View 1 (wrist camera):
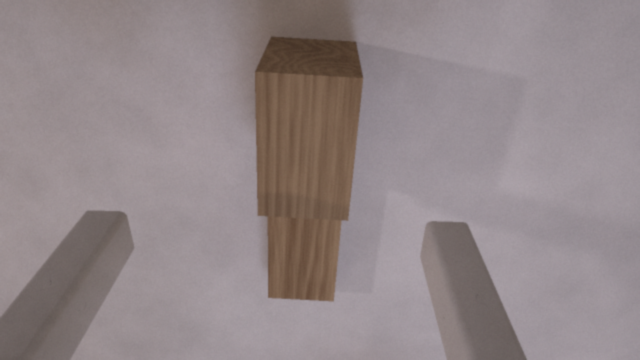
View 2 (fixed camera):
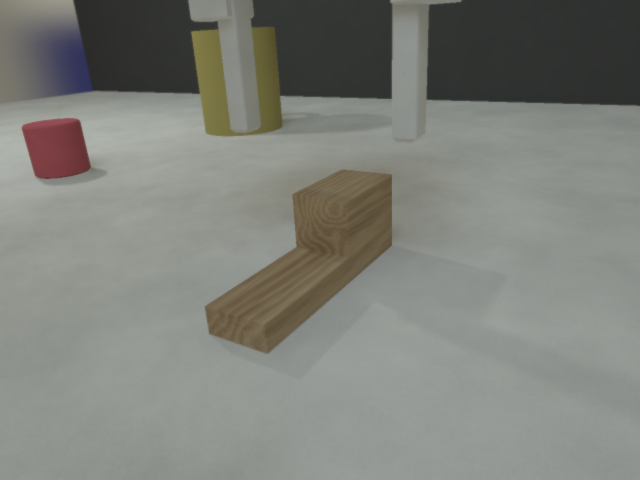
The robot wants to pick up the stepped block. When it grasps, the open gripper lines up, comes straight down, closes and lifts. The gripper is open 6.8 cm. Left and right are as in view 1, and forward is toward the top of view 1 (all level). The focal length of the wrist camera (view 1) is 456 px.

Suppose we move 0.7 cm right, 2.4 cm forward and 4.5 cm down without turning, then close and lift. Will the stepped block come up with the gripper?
Yes.

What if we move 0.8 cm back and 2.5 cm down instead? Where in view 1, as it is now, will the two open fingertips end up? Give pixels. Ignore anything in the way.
(171, 198) and (403, 205)

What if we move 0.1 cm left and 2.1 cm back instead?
(147, 291) and (409, 300)

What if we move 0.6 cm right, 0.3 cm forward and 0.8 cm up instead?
(144, 239) and (455, 249)
